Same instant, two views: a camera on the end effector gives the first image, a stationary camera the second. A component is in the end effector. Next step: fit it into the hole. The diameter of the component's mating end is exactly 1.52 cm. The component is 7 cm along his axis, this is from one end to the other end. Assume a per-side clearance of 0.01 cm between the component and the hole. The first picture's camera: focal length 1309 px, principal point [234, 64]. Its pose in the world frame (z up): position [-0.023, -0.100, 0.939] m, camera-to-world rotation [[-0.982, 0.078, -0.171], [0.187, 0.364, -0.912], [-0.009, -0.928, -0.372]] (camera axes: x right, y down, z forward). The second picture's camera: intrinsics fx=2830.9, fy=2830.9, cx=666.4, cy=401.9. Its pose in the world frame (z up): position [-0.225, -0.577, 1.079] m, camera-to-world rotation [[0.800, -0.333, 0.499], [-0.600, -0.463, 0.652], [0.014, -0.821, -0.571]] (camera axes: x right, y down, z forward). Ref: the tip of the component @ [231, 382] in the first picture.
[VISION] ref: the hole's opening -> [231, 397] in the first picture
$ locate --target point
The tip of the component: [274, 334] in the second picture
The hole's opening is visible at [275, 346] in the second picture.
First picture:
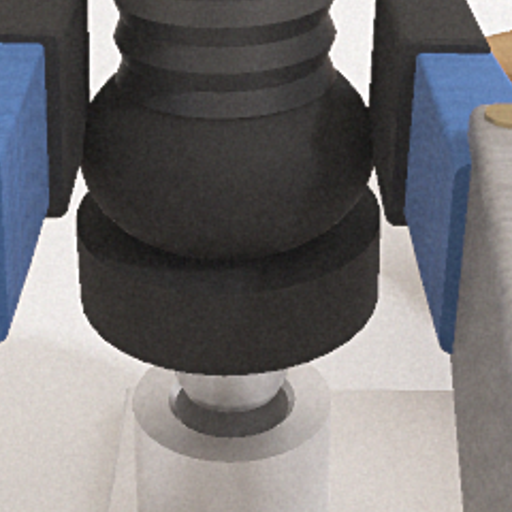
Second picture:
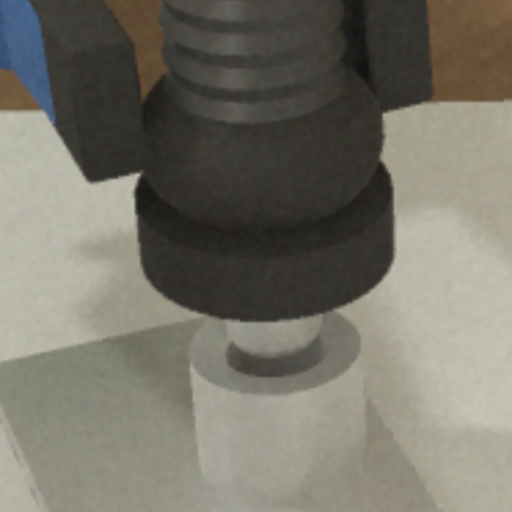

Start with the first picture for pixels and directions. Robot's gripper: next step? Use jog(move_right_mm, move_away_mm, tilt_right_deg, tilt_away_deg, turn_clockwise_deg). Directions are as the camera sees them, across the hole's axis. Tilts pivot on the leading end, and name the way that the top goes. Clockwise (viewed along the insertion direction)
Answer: jog(0.0, -0.1, 0, 0, 0)
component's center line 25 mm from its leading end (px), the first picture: [228, 218]
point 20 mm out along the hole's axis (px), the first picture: [230, 269]
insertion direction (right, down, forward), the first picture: [0.01, 0.93, 0.37]
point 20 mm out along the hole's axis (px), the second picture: [266, 238]
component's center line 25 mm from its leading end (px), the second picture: [264, 196]
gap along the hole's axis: 2.3 mm
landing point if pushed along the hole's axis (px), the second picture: [275, 347]
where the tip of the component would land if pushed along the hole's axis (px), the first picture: [231, 397]
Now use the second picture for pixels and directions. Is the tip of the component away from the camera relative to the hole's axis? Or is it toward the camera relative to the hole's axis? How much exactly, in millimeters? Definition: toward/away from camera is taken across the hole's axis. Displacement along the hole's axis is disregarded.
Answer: 0.1 mm toward
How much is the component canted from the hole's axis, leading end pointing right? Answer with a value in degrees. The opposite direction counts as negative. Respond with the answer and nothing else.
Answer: 0
